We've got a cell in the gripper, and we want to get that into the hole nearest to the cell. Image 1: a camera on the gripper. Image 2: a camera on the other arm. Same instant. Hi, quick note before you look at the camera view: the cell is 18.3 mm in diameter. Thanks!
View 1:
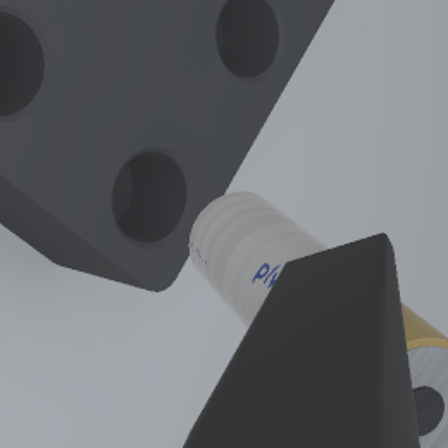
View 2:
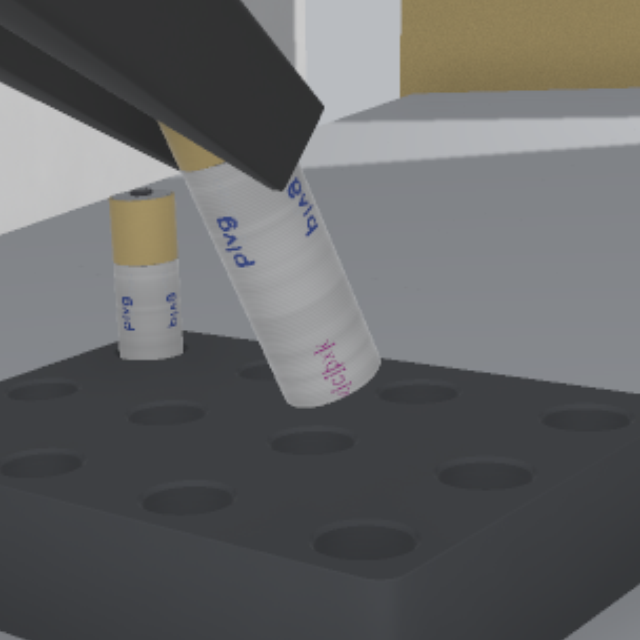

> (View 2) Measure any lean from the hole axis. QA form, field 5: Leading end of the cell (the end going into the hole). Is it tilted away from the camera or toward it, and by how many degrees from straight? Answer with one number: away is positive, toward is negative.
11°

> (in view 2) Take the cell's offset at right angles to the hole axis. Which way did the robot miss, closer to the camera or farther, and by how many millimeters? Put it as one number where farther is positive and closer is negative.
-4.2 mm

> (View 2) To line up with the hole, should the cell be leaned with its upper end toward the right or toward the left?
Its upper end should be leaned toward the right.

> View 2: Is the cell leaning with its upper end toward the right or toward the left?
Its upper end is leaning toward the left.

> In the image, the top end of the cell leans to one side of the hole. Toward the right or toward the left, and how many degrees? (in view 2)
Toward the left, 20°

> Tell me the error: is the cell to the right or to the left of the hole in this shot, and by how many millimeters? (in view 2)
To the left, 5.5 millimeters

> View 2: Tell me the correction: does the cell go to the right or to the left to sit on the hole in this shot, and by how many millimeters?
To the right, 5.5 millimeters

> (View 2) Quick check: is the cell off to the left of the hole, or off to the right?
It's off to the left.
